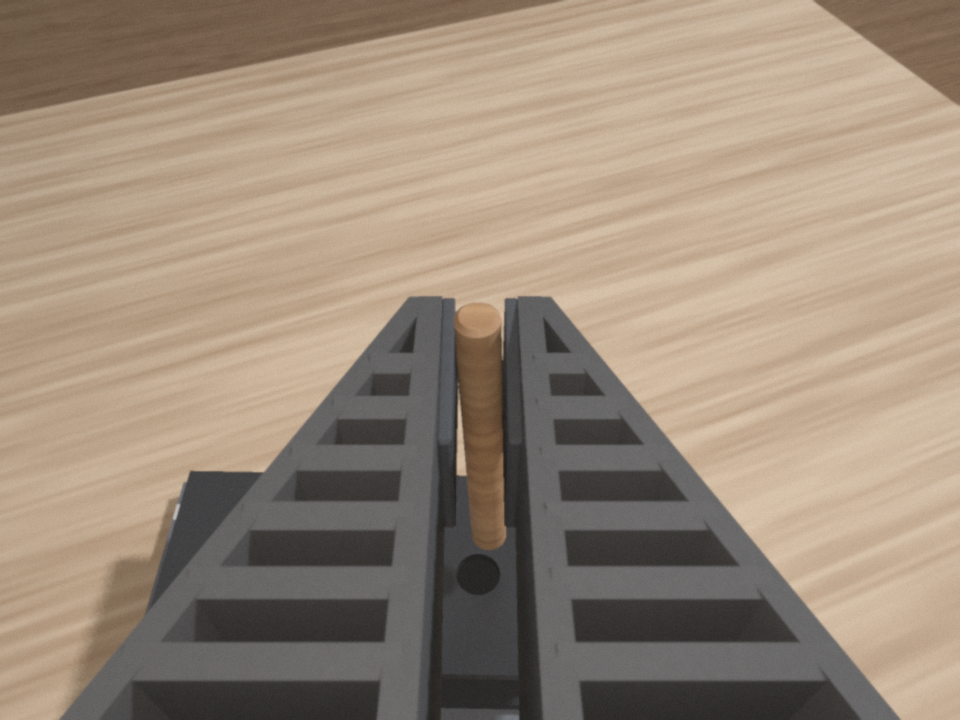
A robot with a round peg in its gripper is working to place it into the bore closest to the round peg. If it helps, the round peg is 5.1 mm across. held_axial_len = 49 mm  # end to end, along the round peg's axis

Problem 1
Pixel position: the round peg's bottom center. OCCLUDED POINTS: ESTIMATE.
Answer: (489,536)
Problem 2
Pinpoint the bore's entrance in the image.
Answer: (478,574)
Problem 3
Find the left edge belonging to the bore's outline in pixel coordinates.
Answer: (456,573)
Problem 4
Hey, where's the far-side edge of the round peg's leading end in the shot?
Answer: (489,524)
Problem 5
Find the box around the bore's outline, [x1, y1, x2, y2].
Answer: [456, 554, 500, 594]
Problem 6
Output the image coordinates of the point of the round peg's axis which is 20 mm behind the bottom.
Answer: (485,464)
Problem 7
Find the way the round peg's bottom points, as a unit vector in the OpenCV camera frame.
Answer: [0.03, 0.64, 0.77]
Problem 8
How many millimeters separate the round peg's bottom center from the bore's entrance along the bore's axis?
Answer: 8.0 mm
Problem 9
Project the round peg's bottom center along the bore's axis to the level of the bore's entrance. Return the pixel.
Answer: (488,560)
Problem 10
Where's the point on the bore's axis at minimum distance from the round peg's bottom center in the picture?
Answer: (478,550)
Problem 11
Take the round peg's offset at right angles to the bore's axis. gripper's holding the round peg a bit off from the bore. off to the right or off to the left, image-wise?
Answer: to the right
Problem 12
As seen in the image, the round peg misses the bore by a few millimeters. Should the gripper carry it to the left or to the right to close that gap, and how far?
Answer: To the left, 1.6 mm
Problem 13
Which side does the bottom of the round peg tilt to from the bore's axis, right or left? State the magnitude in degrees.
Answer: 2.0 degrees right
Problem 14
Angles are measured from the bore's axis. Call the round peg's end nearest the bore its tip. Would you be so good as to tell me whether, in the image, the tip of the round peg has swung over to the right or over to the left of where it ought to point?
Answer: It has swung 2.0° over to the right.
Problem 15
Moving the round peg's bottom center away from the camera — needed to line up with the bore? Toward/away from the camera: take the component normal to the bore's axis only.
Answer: no
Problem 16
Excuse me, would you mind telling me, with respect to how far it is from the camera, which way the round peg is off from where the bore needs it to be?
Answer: Too far from the camera
